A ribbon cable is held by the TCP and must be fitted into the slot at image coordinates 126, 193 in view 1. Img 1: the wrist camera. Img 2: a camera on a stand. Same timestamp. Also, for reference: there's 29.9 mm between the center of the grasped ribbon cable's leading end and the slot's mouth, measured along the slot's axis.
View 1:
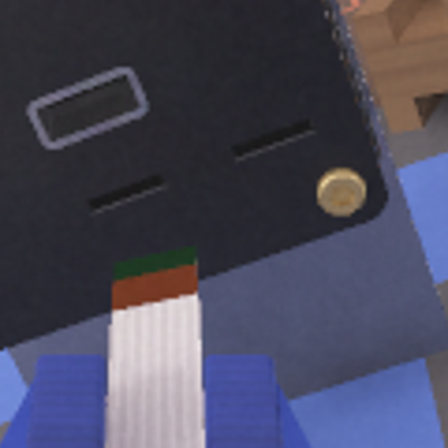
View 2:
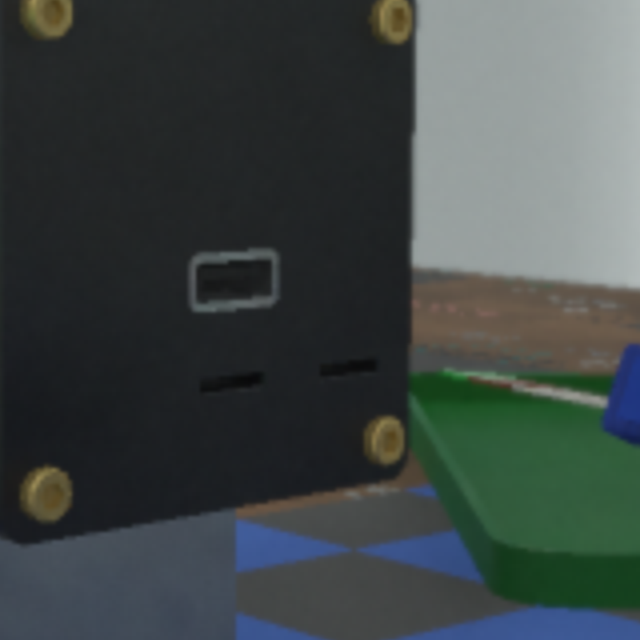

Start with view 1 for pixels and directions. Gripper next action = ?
Tilt the ribbon cable's back end 2° toward the viewer, pivoting on its tip. Twist it 8° anticlockwise, as seen from its back end. Move the ribbon cable 3.8 mm to the left and 6.4 mm away from the viewer. Then push it straight in.
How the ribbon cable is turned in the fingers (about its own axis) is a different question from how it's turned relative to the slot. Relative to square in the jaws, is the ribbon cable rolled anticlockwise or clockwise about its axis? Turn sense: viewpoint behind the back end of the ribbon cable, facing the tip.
Anticlockwise
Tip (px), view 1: (155, 255)
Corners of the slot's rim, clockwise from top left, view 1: (88, 202), (160, 175), (164, 185), (92, 212)
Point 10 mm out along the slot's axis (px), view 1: (123, 227)
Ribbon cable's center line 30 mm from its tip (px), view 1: (154, 420)
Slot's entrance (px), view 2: (233, 383)
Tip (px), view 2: (465, 373)
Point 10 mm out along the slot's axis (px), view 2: (293, 393)
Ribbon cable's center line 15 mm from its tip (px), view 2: (577, 397)
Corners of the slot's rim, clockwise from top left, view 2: (202, 381), (264, 373), (264, 386), (202, 393)
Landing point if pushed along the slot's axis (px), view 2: (272, 345)
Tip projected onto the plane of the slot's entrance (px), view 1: (159, 149)
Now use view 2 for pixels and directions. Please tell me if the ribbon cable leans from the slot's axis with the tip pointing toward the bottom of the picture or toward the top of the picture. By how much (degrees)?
Up, 3°
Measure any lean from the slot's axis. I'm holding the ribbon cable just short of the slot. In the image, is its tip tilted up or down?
Up
